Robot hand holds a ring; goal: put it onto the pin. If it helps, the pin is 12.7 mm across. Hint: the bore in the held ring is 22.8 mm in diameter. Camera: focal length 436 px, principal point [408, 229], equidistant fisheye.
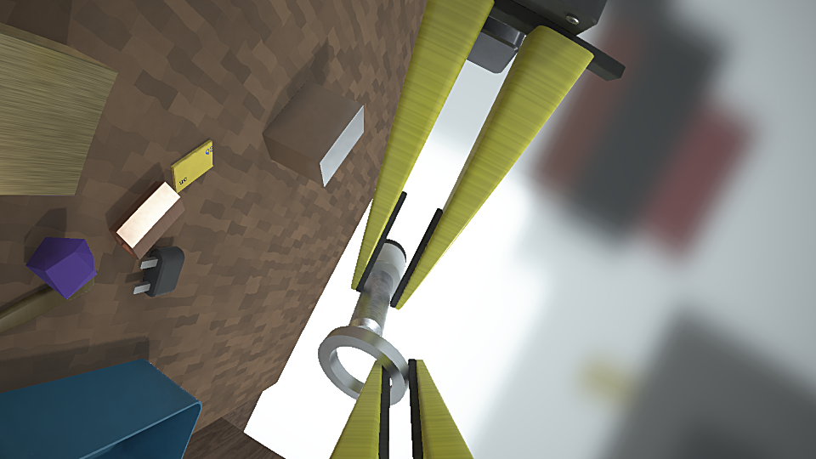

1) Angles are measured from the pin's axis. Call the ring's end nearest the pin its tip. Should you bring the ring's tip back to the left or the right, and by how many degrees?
The left, 16°
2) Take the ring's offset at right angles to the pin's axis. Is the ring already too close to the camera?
No
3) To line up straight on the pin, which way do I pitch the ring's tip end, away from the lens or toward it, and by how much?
Away from the lens, 18°
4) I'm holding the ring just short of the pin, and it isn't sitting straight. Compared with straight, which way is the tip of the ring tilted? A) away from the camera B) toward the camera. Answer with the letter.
B
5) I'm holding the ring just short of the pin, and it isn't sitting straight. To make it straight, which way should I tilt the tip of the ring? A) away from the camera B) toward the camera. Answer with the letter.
A
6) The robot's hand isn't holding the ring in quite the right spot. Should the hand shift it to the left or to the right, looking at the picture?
It should shift it to the left.
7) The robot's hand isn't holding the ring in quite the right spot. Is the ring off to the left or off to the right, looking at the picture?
It's off to the right.
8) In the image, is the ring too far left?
No
